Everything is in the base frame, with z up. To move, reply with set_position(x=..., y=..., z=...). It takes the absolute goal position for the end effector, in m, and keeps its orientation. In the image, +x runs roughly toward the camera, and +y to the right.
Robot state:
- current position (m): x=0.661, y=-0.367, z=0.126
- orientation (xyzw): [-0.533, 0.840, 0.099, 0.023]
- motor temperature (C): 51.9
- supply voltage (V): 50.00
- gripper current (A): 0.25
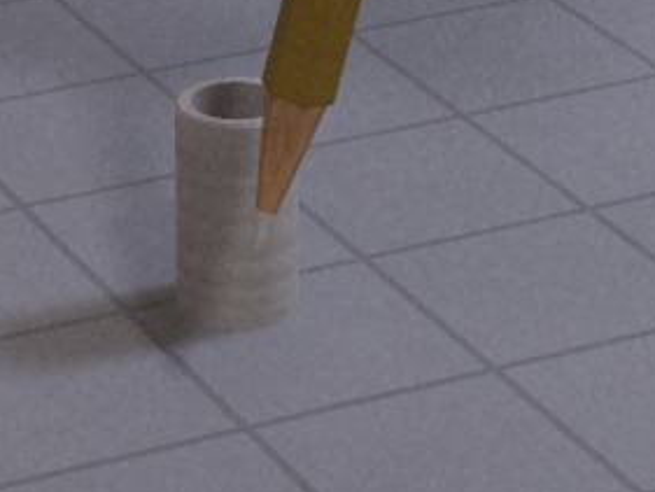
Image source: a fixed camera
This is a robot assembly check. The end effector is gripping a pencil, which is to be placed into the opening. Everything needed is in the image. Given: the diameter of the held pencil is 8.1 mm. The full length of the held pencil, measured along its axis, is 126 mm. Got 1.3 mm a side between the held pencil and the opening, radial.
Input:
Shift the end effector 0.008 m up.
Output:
set_position(x=0.661, y=-0.367, z=0.134)
